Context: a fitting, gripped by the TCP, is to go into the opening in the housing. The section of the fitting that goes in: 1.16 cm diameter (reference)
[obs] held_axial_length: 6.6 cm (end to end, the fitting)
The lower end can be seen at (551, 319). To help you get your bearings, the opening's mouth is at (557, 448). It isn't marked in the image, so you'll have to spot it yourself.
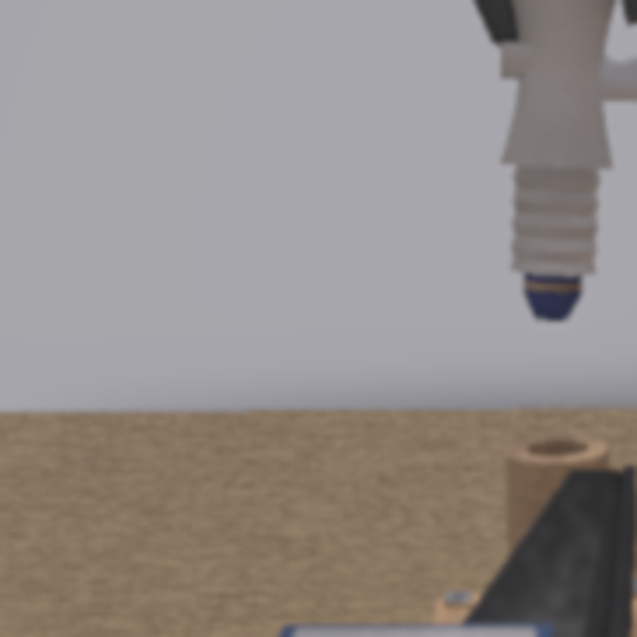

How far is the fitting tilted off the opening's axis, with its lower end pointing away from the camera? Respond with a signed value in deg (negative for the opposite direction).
-1.0
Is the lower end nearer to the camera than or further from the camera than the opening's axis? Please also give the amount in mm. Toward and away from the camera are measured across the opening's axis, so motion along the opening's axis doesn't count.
Unclear from this view: somewhere between 12 mm nearer and 1 mm nearer. A closer look or another angle would help.
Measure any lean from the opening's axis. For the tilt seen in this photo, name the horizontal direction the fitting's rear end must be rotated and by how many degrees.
Left, 3.4°
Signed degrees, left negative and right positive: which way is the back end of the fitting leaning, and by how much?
+3.4°
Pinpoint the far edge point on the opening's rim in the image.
(557, 440)
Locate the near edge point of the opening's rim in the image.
(557, 456)
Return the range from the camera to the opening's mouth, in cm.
23.8 cm
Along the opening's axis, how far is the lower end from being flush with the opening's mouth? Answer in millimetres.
27 mm
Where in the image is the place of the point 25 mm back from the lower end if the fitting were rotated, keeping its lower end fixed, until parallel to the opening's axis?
(548, 190)
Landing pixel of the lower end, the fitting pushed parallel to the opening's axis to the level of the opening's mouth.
(554, 454)
